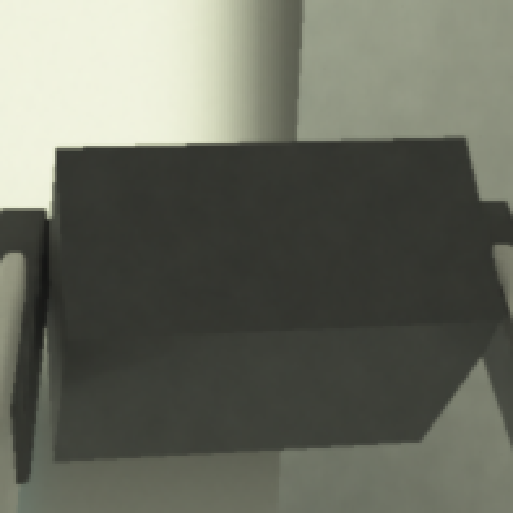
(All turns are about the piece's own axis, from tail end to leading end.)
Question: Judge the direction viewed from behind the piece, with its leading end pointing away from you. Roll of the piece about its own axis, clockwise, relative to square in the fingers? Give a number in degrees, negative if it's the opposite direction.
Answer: 6.2

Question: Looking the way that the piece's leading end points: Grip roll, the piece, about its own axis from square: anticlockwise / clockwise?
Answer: clockwise

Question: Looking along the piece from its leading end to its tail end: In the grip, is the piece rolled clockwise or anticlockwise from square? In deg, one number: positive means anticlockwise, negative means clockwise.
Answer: 6.2

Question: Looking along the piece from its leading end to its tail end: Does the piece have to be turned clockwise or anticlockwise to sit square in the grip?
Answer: clockwise

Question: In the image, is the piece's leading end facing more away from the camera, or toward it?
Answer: away
